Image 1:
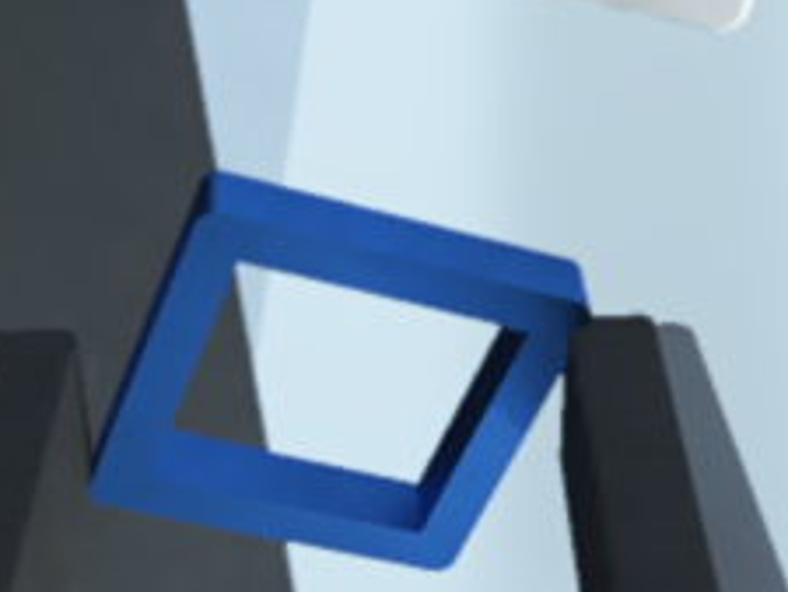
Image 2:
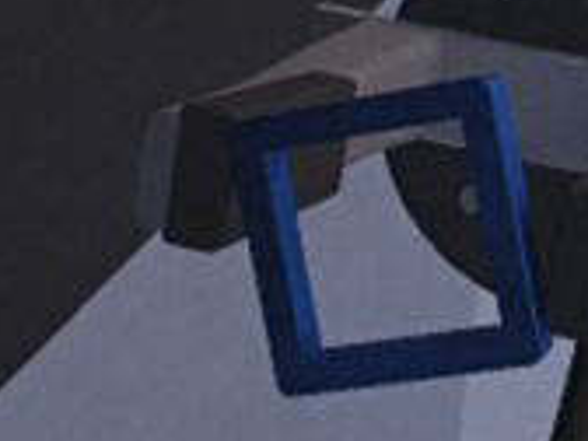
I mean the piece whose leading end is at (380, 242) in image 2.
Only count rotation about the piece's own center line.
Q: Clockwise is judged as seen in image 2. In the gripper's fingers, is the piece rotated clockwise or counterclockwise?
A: counterclockwise
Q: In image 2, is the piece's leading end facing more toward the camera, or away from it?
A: toward
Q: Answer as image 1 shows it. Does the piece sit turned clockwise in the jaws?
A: yes
